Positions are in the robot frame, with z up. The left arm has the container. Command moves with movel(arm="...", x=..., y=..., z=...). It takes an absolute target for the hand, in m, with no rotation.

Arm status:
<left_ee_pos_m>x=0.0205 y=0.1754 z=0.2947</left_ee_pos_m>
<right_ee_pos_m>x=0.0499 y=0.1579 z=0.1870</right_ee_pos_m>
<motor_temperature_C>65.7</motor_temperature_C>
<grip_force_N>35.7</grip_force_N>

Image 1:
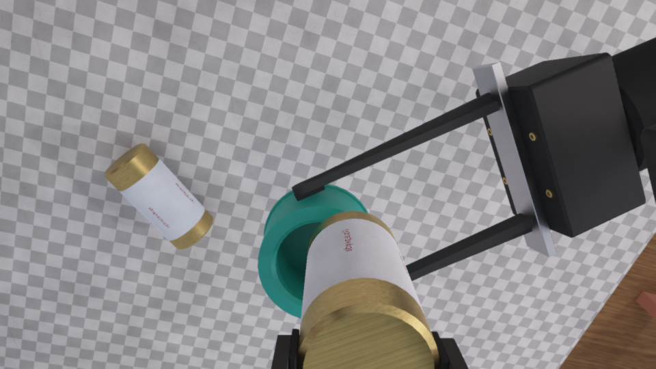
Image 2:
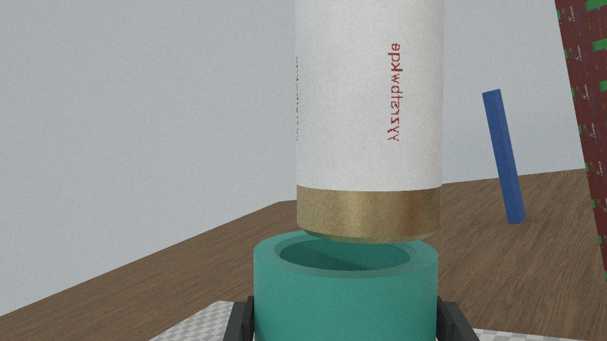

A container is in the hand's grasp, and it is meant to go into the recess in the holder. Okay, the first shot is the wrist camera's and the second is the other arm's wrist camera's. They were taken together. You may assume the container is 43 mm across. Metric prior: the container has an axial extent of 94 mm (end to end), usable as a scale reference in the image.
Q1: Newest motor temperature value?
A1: 65.7 C

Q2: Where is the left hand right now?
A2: x=0.0205 y=0.1754 z=0.2947
